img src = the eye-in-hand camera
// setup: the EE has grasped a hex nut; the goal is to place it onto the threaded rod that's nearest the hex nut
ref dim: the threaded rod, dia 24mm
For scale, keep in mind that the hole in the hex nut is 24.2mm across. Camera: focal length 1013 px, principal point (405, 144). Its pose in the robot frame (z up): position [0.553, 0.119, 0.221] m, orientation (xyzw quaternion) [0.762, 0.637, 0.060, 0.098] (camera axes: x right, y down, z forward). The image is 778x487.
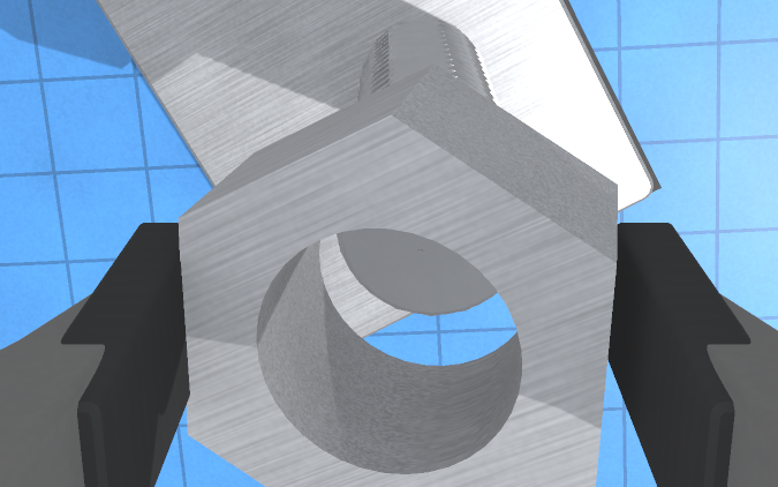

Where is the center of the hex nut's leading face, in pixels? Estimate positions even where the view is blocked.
(427, 264)
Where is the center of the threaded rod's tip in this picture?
(434, 227)
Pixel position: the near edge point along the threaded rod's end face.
(429, 139)
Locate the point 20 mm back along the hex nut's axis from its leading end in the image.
(386, 353)
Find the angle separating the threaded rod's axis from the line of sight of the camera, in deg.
21 degrees
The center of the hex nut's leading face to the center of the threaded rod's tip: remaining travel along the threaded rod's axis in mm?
9.9 mm
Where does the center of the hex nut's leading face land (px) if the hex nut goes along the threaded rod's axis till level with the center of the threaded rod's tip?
(425, 230)
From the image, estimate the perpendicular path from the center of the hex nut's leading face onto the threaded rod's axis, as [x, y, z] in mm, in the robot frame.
[-0.1, 1.1, 0.0]
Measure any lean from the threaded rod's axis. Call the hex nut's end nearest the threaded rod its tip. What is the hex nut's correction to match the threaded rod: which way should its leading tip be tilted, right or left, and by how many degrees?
Left, 12 degrees
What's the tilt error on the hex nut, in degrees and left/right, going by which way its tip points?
12° right
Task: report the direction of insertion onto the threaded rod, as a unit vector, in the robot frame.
[-0.07, -0.02, -1.00]
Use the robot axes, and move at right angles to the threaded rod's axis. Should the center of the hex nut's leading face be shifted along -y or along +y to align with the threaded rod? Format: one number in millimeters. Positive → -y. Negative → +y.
-1.1
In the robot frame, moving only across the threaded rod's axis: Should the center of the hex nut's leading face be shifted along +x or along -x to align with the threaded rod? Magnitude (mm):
-x, 0.1 mm
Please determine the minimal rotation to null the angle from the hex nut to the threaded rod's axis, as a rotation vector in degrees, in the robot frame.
[-11, 2, 1]
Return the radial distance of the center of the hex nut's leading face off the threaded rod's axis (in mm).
1.1 mm
